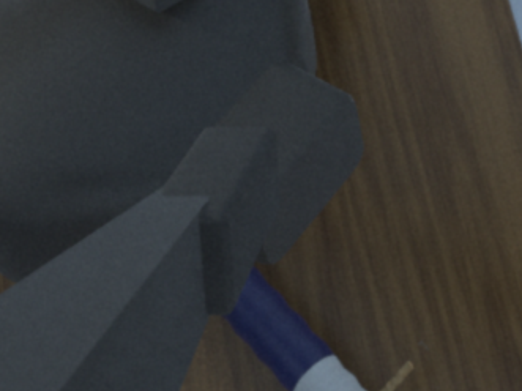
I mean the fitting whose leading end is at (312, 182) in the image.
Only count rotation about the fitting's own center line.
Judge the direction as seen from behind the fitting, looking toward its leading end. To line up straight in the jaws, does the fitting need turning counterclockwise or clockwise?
counterclockwise
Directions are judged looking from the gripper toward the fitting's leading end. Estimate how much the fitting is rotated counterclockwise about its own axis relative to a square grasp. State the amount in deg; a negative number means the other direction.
-21
